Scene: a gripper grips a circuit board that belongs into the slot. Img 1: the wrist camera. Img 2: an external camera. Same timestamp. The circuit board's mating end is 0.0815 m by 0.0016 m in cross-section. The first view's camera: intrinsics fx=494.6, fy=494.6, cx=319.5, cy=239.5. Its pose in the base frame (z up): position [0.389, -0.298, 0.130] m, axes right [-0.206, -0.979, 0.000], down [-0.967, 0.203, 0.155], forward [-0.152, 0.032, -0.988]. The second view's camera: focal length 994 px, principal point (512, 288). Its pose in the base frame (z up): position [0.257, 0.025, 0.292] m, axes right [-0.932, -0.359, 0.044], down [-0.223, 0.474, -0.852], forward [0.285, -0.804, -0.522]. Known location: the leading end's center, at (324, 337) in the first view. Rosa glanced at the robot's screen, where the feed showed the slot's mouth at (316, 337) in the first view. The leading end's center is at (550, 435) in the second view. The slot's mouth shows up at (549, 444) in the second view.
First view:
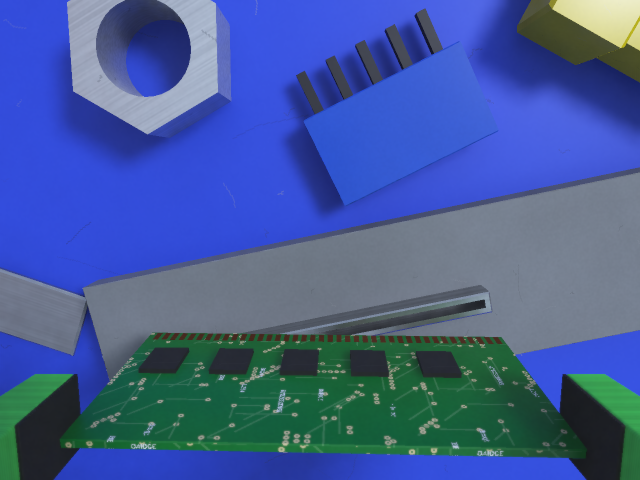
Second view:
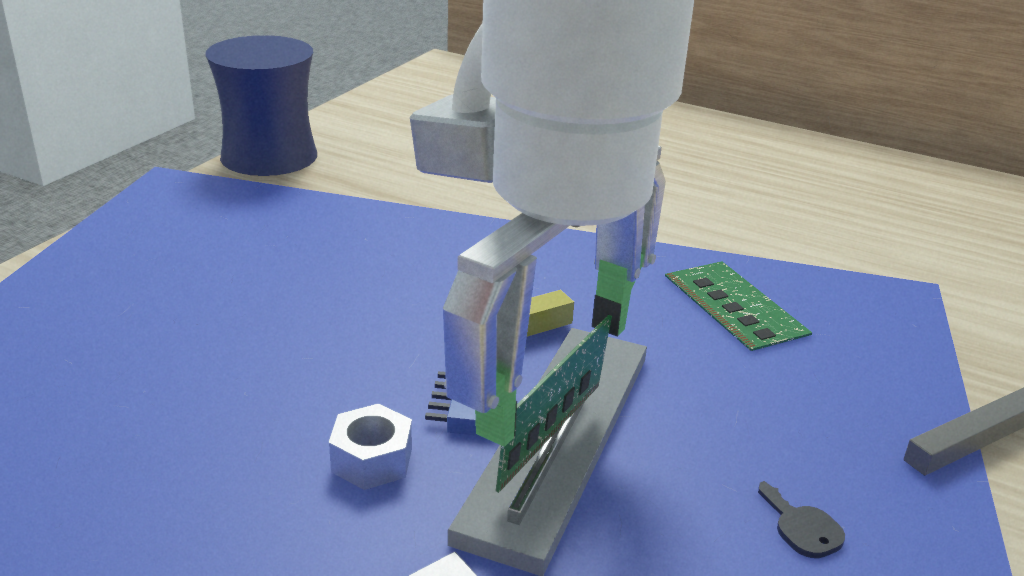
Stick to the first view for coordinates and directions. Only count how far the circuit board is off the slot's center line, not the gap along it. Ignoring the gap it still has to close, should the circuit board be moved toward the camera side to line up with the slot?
No
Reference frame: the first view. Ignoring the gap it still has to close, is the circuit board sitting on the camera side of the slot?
Yes
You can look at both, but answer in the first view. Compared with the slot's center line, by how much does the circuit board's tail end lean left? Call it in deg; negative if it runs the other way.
+2
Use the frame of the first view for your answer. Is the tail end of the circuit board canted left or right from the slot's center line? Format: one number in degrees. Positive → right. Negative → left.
-2
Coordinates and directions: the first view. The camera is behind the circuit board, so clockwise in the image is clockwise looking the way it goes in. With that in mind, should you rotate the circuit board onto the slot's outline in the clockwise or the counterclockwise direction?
Rotate it in the counterclockwise direction.
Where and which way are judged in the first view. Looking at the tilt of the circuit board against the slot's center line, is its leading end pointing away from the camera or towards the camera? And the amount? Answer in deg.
towards, 5°
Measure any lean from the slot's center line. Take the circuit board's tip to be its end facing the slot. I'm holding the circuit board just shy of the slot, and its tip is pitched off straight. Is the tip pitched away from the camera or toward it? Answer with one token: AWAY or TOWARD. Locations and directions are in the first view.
TOWARD
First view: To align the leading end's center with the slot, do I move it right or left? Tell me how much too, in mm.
left, 2 mm
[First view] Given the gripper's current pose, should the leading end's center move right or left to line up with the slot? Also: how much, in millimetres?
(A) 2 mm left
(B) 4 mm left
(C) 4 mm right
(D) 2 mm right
A
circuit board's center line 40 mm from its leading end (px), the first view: (318, 446)
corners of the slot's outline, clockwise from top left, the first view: (156, 365), (478, 300), (480, 308), (158, 373)
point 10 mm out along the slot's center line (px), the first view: (316, 353)
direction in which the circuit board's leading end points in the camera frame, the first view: [0.03, -0.23, 0.97]
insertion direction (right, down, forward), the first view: [0.00, -0.16, 0.99]
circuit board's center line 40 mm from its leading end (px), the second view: (561, 363)
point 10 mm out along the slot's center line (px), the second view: (551, 426)
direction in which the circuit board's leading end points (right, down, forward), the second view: [-0.09, 0.81, 0.58]
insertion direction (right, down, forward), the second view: [-0.04, 0.85, 0.52]
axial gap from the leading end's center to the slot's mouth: 3 mm
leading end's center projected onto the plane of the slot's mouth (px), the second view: (549, 441)
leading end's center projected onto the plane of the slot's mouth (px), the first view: (324, 333)
